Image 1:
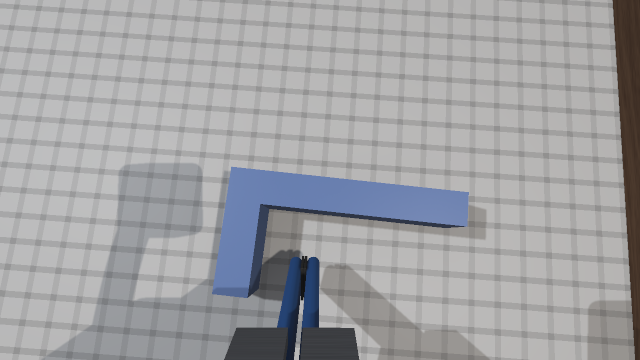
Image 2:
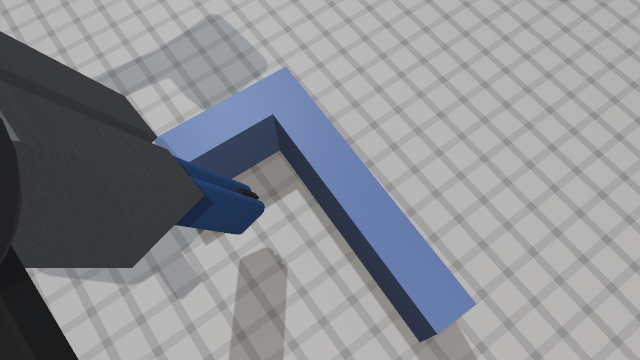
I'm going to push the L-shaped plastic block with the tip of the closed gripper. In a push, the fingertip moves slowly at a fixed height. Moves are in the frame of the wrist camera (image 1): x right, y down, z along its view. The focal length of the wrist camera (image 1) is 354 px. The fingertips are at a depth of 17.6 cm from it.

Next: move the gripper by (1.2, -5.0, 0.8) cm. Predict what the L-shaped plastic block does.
It slides along with almost no turn.
